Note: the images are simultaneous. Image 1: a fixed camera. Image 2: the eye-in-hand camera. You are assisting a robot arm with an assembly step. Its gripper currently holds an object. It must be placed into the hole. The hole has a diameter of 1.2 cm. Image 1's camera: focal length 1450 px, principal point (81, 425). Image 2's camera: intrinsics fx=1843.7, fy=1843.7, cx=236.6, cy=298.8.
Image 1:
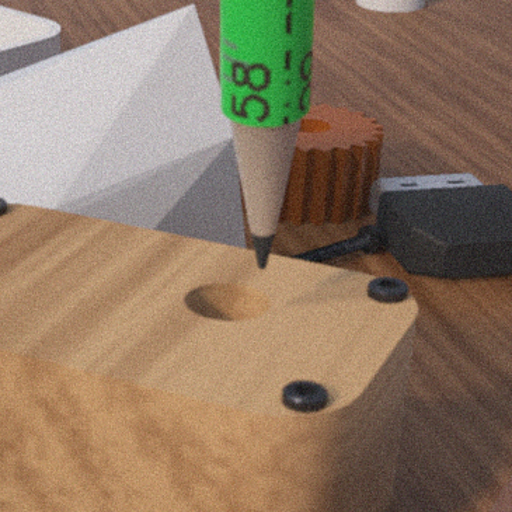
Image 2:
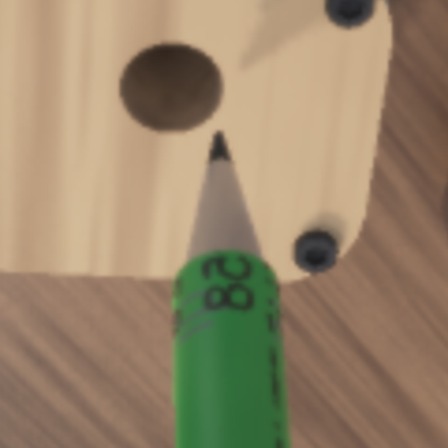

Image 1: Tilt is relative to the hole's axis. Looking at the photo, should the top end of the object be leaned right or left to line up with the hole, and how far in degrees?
Right, 3°
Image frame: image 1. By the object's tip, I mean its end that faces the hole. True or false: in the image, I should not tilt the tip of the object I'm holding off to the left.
False
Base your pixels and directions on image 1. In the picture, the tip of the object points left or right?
right
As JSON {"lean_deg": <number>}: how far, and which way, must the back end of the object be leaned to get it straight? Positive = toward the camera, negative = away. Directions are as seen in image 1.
{"lean_deg": -9}
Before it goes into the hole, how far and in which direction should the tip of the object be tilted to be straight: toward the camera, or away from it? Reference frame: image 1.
9° toward the camera
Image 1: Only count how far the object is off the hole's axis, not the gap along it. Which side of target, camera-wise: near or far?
Near.
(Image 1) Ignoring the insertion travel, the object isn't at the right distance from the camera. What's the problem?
It's too close to the camera.
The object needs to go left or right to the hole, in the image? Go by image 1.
Left
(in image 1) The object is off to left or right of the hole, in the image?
Right
